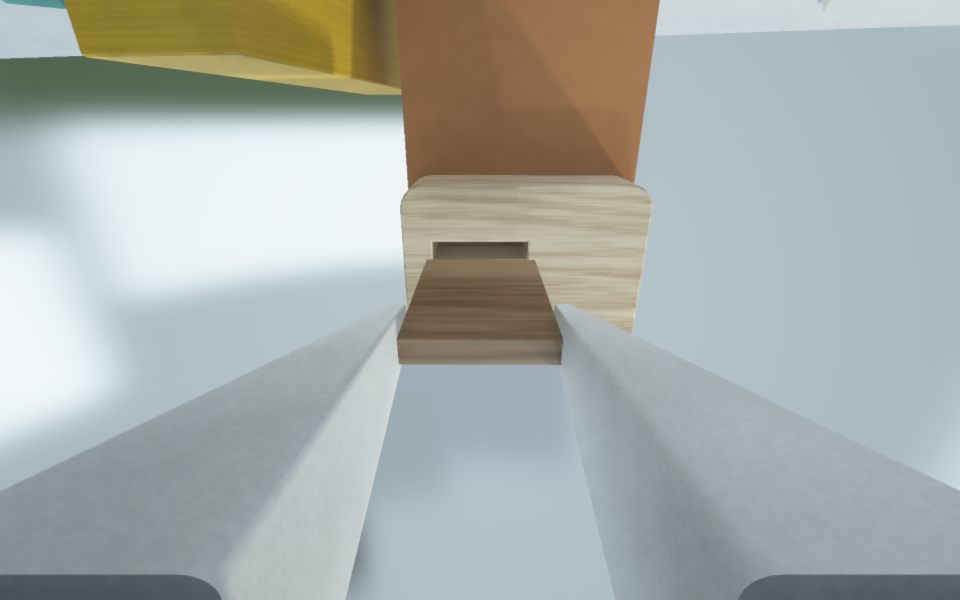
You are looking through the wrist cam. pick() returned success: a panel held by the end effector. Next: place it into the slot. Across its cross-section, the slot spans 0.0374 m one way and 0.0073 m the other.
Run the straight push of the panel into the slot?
Yes. It's lined up and straight, so guide it straight in.
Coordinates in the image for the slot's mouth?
(480,250)
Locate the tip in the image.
(480,268)
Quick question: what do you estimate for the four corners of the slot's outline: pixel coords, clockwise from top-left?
(431,241), (528,241), (527,259), (432,259)
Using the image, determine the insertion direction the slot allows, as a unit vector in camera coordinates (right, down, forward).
[0.00, -0.40, 0.92]
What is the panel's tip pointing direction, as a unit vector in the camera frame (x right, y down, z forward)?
[0.01, -0.40, 0.92]
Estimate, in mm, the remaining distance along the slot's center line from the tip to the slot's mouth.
21.8 mm
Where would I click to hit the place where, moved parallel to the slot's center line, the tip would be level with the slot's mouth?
(480,250)
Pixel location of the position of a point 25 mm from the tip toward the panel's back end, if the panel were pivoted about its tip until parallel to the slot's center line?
(480,297)
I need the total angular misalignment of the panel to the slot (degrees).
0°
